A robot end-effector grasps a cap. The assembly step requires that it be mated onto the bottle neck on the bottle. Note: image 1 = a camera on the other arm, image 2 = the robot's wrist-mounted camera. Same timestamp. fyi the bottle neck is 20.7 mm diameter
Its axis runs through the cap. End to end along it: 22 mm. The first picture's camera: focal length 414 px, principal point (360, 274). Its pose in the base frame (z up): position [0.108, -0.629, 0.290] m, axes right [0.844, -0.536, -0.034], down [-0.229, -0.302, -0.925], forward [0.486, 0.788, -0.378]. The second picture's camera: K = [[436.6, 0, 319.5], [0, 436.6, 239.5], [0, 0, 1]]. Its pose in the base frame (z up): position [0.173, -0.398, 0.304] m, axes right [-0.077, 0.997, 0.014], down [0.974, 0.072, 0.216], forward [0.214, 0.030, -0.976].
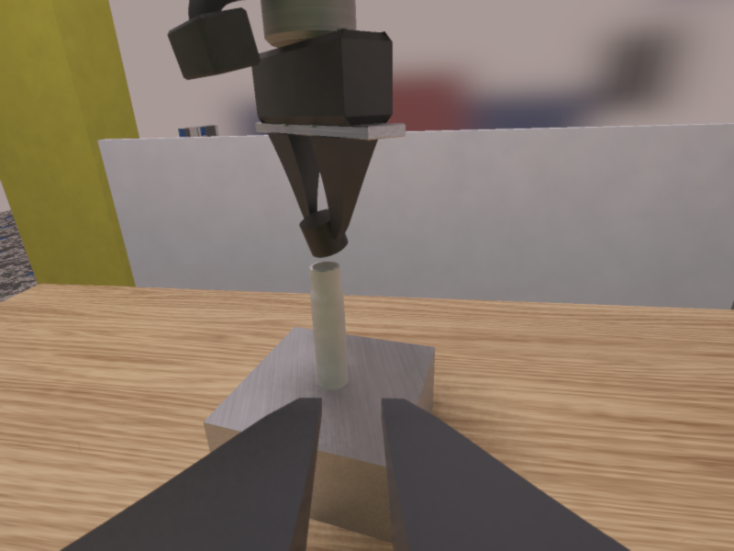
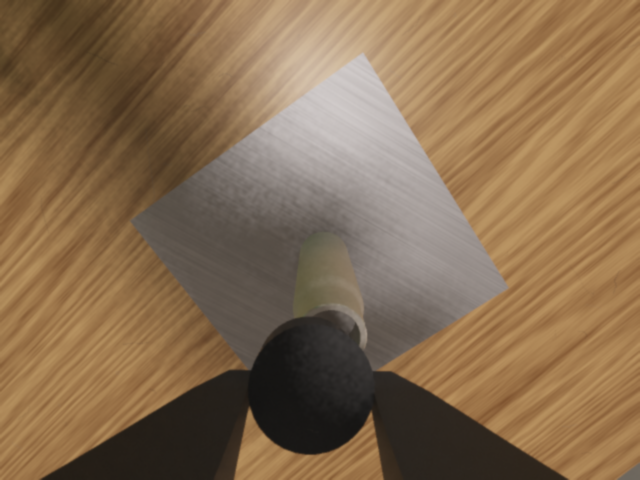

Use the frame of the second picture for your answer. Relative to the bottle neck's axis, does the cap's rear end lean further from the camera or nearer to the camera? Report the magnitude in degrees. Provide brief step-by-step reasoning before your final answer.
If it were straight, the cap would be seen about 29° from end-on
It's seen about 11° from end-on
Its rear end leans 29 - 11 = 18° nearer to the camera, so its leading end points further from the camera
So: Nearer, 18°
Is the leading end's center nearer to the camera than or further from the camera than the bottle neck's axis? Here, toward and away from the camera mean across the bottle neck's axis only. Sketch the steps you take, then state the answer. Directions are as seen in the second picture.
The second picture: leading end at (308, 367), bottle neck at (331, 337)
The first picture: leading end at (330, 247), bottle neck at (324, 265)
Let g be the gap along the axis, d the offset away from the second picture's camera, and s the offset to the right in the second picture
s ≈ -6.4 mm
In the second picture it looks 6.9 mm out along the axis: 0.43 g + 0.9 d + 0.05 s = 6.9
In the first picture it looks 12.0 mm out along the axis: 0.93 g + 0.19 d + 0.3 s = 12.0
Solving: g = 14.8 mm, d = 1.0 mm
So: Further
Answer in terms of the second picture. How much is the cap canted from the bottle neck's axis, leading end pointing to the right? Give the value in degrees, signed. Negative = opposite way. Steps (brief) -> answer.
Leading end at (308, 367)
20 mm back along its center line: (311, 386)
If it were straight, that would be at (307, 416)
The difference has a component of 5.3 px to the right
At about 4.81 px/mm, that's 5.3 / 4.81 = 1.1 mm
Its rear end leans asin(1.1 / 20) = 3° that way, so its leading end points to the left
So: -3
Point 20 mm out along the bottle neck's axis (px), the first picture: (322, 238)
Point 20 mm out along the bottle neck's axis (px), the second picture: (334, 374)
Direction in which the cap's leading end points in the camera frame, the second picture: [-0.06, 0.10, 0.99]
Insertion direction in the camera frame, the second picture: [-0.01, -0.22, 0.98]
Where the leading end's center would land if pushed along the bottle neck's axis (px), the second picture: (308, 342)
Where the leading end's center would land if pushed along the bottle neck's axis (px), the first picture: (331, 267)
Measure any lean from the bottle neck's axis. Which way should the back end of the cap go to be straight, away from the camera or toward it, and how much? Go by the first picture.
Away from the camera, 7 degrees.
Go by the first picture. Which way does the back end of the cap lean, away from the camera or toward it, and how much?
Toward the camera, 7 degrees.
